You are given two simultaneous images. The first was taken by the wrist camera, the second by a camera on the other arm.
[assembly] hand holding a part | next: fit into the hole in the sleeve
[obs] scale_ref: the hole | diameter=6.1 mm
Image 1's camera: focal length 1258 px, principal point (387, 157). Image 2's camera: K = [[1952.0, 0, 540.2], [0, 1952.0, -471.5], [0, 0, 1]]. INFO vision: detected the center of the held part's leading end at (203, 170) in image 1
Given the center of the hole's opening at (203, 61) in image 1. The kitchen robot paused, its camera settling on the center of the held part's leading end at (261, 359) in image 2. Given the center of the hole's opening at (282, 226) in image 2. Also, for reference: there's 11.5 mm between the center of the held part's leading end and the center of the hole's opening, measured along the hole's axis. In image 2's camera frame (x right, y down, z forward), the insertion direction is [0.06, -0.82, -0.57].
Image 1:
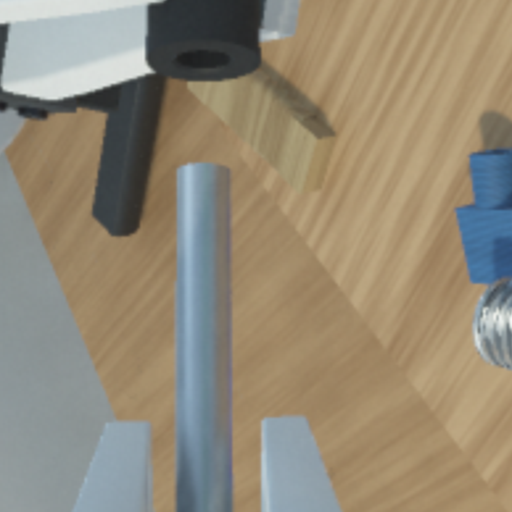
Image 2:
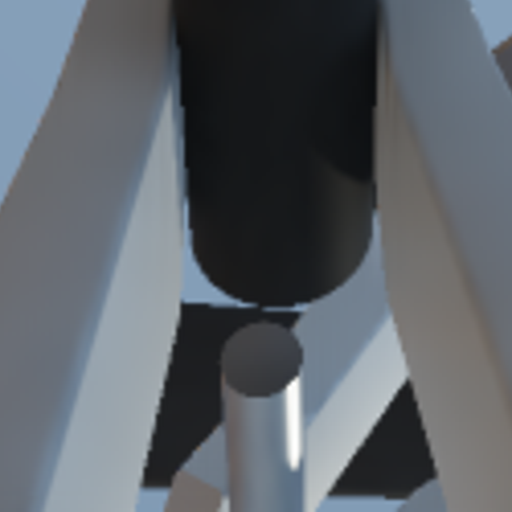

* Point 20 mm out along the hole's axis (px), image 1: (203, 240)
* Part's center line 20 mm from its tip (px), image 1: (203, 354)
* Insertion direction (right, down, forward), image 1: [-0.04, -0.96, 0.29]
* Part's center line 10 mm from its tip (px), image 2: (264, 437)
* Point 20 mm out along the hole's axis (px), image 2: (286, 391)
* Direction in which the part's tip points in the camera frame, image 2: [0.06, -0.82, -0.57]
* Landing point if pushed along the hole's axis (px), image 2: (258, 260)
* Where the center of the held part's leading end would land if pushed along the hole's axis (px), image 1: (203, 71)

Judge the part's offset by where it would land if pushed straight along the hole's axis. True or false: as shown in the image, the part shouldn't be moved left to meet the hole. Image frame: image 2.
True

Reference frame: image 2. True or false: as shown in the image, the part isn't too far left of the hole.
False

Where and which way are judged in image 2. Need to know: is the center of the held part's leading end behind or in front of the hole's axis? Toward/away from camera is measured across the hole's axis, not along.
In front

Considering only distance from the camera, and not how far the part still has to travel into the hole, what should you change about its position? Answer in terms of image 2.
Move it farther from the camera

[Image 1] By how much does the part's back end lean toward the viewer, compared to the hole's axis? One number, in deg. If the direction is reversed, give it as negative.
0.2
